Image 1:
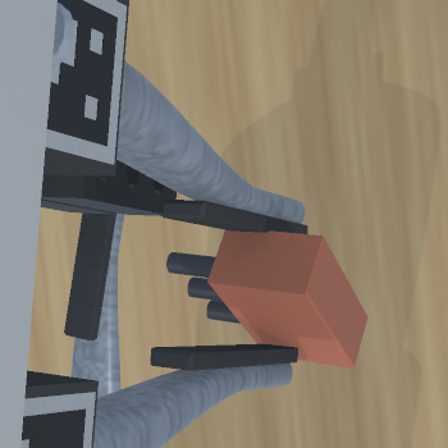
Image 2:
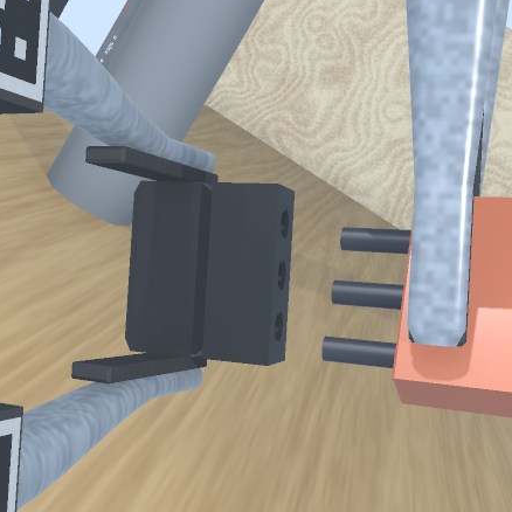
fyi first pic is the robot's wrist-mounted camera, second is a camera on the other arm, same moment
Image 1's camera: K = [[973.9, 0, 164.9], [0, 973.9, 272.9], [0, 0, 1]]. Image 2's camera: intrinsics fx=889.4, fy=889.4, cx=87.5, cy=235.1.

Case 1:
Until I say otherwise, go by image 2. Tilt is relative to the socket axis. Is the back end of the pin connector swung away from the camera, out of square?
No
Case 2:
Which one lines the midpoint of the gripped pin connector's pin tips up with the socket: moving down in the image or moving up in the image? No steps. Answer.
up
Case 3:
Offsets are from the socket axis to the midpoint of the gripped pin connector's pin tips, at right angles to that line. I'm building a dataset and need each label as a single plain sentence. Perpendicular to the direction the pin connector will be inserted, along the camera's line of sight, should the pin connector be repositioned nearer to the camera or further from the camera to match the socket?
It should be repositioned further from the camera.
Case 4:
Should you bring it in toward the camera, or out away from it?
Out away from it
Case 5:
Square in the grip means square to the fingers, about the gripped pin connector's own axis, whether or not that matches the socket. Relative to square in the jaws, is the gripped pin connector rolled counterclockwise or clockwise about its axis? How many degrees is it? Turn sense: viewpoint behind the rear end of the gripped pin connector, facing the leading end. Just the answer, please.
clockwise, 25°
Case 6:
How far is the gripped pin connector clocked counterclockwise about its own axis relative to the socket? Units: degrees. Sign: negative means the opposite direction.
-25
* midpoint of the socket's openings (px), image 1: (135, 173)
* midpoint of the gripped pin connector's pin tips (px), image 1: (192, 287)
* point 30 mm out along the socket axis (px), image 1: (310, 175)
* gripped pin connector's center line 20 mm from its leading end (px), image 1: (312, 302)
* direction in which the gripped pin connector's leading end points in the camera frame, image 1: [-0.86, -0.11, 0.50]
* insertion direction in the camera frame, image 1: [-0.86, -0.06, 0.51]
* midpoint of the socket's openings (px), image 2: (281, 275)
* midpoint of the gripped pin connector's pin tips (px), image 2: (334, 292)
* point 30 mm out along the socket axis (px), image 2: (494, 288)
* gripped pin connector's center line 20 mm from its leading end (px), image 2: (500, 304)
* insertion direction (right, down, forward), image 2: [-0.90, -0.05, 0.43]
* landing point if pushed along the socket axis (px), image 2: (251, 286)
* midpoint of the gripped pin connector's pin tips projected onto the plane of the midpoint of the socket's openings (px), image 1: (132, 282)
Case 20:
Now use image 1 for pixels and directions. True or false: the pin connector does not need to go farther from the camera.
True
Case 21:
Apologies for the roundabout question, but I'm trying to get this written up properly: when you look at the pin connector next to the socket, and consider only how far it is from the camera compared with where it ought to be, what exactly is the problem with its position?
It's too far from the camera
